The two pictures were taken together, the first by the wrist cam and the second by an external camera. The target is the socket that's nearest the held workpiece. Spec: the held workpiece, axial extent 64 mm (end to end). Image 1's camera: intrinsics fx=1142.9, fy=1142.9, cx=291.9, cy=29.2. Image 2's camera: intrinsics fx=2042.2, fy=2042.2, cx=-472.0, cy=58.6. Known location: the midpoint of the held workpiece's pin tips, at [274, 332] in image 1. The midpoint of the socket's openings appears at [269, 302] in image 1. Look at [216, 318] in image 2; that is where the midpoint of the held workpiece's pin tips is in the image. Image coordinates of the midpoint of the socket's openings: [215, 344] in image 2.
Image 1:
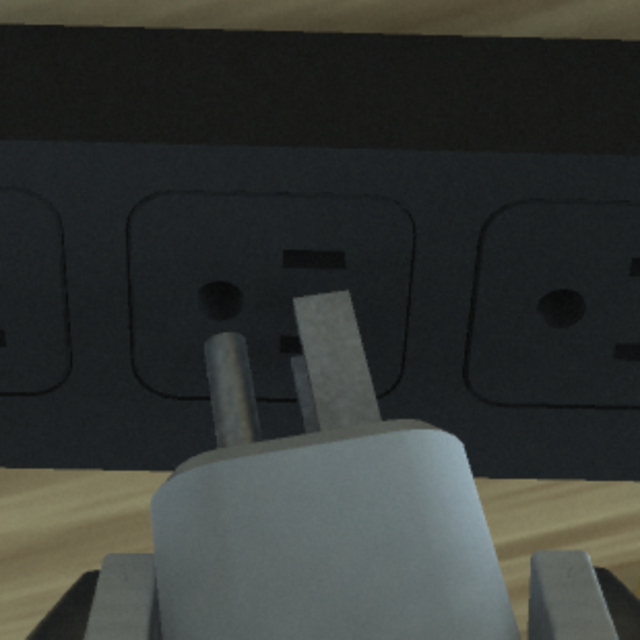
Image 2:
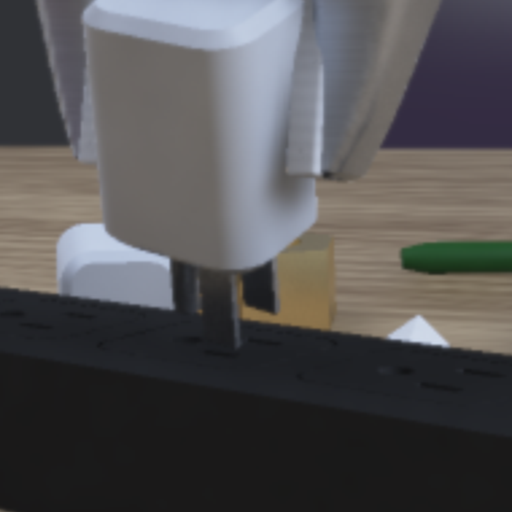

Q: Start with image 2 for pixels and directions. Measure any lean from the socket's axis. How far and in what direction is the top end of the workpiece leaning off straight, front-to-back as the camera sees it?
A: 21° toward the camera

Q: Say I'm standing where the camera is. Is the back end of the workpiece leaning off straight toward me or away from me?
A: Toward

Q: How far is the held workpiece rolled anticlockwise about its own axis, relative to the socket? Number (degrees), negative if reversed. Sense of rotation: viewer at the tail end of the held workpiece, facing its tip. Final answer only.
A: 2

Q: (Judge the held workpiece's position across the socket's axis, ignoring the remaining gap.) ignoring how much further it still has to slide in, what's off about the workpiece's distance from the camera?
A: it's too close

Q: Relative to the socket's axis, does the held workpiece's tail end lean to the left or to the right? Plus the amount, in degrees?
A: Left, 2°
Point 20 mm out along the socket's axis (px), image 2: [211, 233]
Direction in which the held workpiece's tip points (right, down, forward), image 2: [0.20, 0.90, 0.39]
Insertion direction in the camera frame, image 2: [0.06, 1.00, 0.06]
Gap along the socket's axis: 4.8 mm
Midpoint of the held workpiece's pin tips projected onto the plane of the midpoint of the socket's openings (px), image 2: [217, 344]
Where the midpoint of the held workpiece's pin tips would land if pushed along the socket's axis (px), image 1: [275, 305]

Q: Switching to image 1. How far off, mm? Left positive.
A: -0.7 mm
